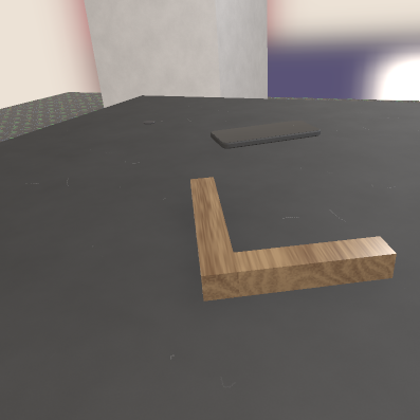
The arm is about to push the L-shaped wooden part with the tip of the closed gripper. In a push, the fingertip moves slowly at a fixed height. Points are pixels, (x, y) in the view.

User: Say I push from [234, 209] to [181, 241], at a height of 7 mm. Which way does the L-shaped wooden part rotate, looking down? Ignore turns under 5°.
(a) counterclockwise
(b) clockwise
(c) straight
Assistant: a

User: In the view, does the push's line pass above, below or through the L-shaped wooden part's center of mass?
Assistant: Above it

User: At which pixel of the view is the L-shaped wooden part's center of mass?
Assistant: [244, 238]

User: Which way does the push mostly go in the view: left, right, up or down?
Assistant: left
